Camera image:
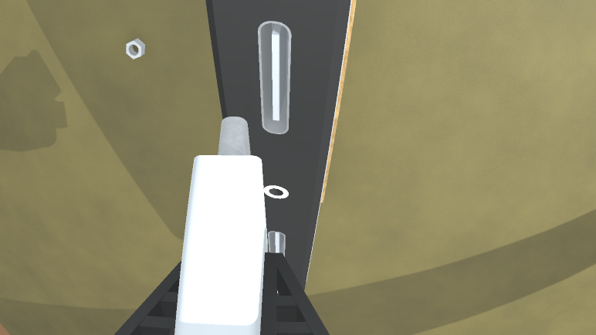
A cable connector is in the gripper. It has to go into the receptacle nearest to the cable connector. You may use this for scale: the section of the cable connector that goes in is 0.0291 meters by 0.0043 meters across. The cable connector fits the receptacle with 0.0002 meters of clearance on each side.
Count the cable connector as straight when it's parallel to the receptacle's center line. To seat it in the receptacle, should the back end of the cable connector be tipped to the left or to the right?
left
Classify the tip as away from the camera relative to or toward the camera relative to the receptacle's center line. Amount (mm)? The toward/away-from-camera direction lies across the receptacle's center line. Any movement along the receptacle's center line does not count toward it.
away, 9.4 mm
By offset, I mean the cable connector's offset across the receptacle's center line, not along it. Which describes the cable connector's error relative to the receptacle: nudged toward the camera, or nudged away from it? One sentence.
It's nudged away from the camera.
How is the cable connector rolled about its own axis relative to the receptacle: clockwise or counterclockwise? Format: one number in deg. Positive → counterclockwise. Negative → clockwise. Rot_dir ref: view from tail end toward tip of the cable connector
0
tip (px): x=240, y=164
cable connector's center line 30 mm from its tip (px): x=232, y=324
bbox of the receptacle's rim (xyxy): [260, 24, 288, 132]
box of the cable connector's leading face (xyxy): [222, 115, 255, 201]
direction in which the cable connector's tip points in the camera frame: [-0.01, -0.77, 0.64]
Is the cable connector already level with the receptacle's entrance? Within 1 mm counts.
no
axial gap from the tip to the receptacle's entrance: 13.2 mm
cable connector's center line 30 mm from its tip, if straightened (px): x=199, y=320
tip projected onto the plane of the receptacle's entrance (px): x=255, y=111
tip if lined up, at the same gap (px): x=260, y=140
